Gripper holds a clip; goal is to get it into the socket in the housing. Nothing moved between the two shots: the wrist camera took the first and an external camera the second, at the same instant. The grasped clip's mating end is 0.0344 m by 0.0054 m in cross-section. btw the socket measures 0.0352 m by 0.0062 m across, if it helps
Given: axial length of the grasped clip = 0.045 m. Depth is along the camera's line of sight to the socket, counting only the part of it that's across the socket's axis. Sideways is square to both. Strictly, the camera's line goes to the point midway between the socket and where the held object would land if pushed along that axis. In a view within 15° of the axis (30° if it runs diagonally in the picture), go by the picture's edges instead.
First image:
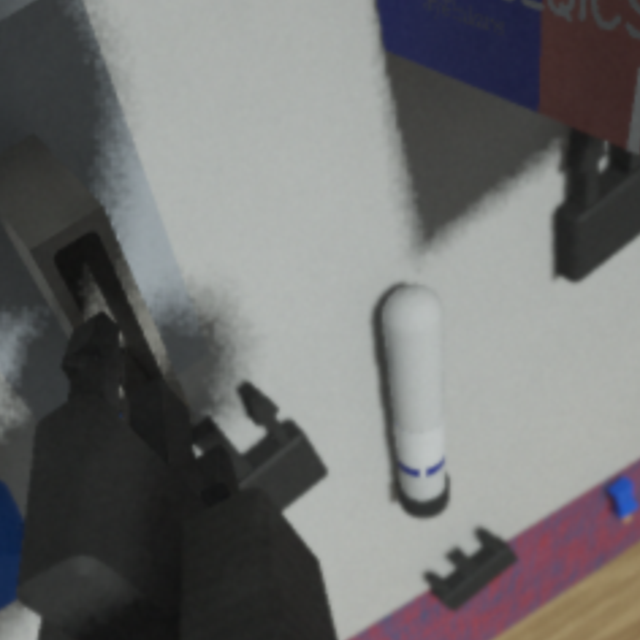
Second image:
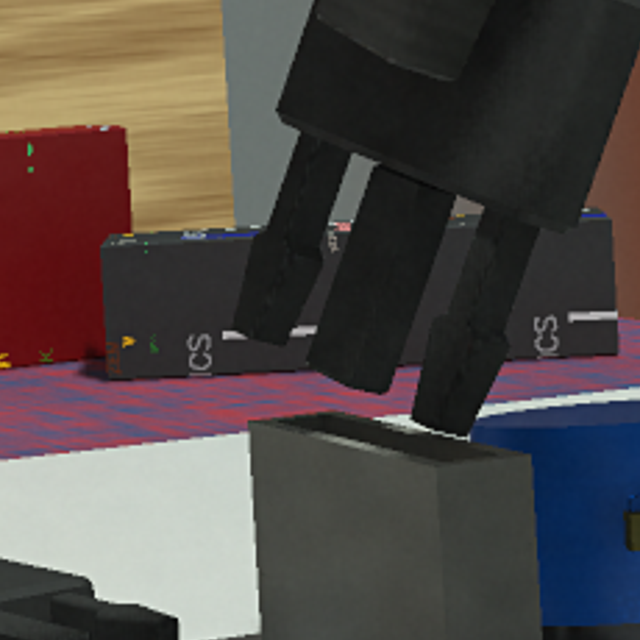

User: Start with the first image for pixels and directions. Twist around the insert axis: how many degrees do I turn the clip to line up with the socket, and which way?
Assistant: 15°, clockwise
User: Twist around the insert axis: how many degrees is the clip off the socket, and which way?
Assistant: 15°, counterclockwise
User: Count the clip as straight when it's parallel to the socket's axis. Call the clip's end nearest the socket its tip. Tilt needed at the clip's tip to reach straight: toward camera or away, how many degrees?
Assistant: Toward, 14°
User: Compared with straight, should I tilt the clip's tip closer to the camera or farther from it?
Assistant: Closer to the camera.
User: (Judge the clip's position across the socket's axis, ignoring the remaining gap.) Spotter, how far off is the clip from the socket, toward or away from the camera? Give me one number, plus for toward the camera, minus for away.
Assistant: -6.5 mm
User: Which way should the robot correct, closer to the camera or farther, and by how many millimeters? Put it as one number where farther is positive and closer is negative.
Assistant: -6.5 mm
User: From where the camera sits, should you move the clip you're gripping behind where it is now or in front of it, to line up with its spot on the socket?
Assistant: In front
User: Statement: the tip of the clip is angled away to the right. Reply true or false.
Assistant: true
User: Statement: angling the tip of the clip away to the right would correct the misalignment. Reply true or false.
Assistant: false
